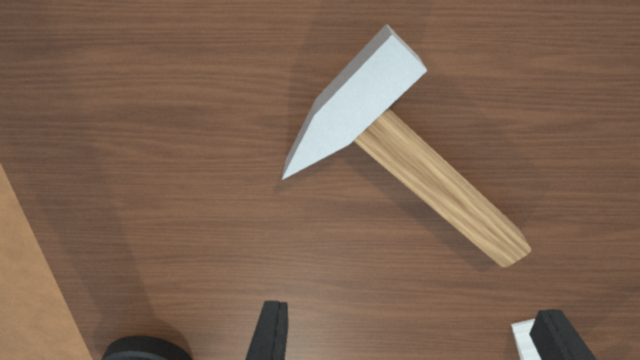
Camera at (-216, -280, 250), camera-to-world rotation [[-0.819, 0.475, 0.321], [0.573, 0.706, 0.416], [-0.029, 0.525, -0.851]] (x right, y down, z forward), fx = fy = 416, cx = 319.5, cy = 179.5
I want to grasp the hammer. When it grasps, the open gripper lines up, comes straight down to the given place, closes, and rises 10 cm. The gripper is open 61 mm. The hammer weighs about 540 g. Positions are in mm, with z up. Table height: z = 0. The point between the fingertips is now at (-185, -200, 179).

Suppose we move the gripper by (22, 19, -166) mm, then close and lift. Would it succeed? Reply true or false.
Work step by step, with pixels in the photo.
Open fingertips: (303, 132) and (401, 134)
Their height above the table: 12 mm
Way in: a finger hits the hammer at (299, 149).
Answer: false
